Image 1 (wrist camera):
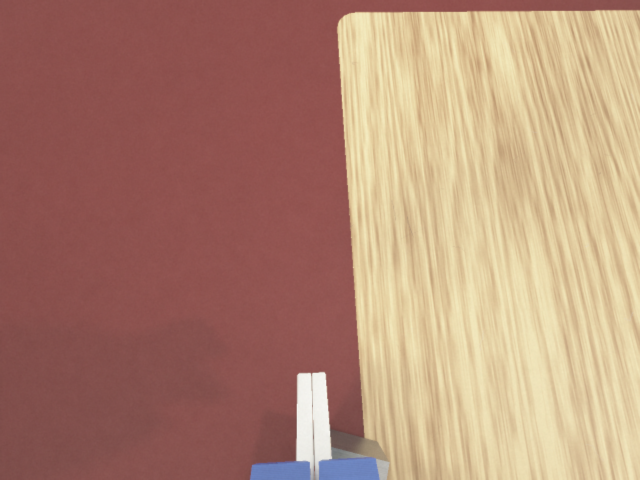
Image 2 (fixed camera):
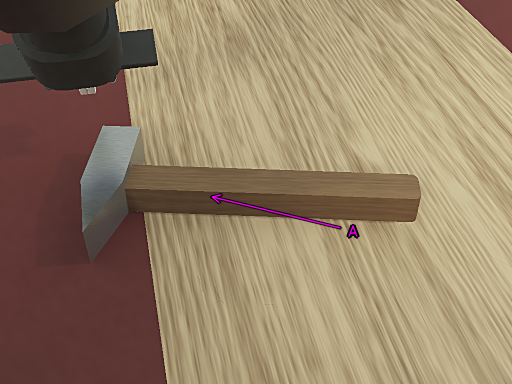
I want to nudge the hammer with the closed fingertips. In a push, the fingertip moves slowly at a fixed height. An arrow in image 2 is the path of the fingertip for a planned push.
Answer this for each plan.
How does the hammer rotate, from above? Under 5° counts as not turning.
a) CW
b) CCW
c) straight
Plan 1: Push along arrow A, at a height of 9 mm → b
